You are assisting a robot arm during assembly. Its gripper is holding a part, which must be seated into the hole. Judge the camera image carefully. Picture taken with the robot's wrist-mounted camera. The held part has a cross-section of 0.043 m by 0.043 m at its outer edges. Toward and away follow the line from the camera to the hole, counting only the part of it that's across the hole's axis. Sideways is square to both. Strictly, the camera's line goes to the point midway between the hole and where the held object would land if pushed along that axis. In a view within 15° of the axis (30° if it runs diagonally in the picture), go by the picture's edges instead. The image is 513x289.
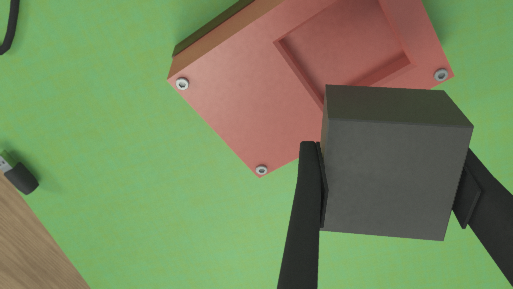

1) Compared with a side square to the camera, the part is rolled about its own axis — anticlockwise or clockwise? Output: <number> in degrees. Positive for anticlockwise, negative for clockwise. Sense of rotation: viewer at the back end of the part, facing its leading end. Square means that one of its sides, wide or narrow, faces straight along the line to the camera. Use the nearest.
-22.3

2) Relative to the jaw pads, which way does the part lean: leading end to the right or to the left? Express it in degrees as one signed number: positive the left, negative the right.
-6.5

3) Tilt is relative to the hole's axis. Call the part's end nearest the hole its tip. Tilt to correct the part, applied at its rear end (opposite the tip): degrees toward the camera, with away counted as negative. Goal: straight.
-14.2°

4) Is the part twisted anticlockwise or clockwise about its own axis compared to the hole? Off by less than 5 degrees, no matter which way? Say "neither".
clockwise

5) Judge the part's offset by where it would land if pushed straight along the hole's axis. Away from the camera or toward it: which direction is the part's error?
Away from the camera.
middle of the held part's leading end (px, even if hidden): (375, 138)
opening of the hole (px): (346, 54)
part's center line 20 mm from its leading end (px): (382, 163)
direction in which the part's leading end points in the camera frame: [0.12, -0.44, 0.89]
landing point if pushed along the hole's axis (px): (351, 78)
